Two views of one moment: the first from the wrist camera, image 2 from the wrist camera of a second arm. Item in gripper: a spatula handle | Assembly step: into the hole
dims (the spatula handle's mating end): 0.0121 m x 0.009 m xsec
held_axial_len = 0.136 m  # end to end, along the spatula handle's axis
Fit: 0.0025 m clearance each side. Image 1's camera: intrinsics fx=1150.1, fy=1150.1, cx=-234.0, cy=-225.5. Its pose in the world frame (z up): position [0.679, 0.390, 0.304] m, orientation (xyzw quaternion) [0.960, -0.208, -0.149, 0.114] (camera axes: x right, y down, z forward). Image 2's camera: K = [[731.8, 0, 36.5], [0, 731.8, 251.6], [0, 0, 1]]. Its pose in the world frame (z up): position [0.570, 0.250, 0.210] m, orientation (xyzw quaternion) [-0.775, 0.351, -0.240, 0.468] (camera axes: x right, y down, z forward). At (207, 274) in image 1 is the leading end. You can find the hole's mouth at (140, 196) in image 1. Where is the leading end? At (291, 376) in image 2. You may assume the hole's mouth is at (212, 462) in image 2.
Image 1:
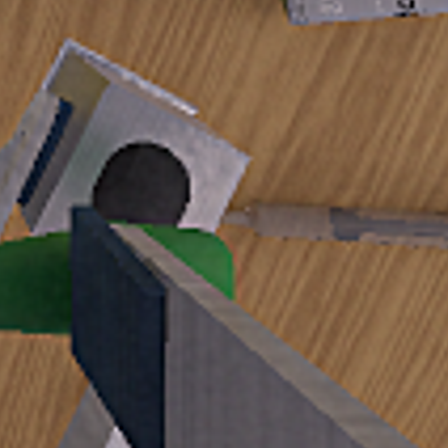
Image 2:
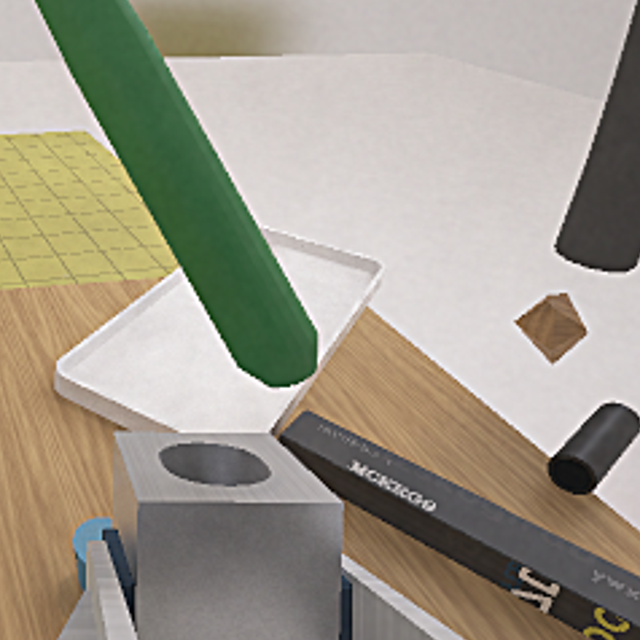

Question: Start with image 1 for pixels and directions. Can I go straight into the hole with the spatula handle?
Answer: No. Tilt the spatula handle's tail end 26° right and 15° down in the image, pivoting on its leading end. Turn it 29° clockwise, as seen from its tail end. Move the spatula handle 6.3 mm left and 7.5 mm up in the image. Then push it straight in.
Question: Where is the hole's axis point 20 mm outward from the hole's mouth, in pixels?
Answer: (174, 234)
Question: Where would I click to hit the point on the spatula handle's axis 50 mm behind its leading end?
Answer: (112, 279)
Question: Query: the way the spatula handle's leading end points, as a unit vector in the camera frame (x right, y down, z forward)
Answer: [0.51, 0.33, 0.79]
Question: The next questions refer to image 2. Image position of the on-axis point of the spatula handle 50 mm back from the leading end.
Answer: (100, 39)
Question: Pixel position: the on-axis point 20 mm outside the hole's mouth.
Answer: (216, 316)
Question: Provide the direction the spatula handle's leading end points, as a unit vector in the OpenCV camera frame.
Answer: [0.50, 0.87, 0.03]
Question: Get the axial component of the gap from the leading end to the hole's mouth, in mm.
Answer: 12.7 mm
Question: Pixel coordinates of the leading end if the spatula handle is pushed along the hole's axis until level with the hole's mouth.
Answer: (289, 472)
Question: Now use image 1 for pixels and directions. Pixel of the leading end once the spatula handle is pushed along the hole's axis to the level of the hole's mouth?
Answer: (183, 246)
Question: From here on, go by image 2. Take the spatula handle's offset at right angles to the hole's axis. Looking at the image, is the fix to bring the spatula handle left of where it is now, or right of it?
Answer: The fix is to bring it left.
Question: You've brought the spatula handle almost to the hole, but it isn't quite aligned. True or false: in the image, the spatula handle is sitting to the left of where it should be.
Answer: False
